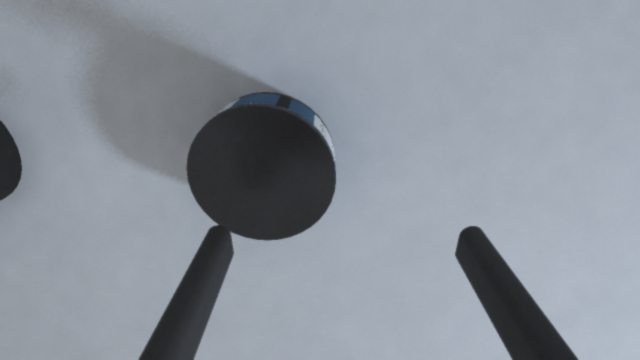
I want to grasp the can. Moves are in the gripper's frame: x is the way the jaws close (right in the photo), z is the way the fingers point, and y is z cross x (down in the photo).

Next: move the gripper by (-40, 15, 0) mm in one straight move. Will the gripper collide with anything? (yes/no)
no
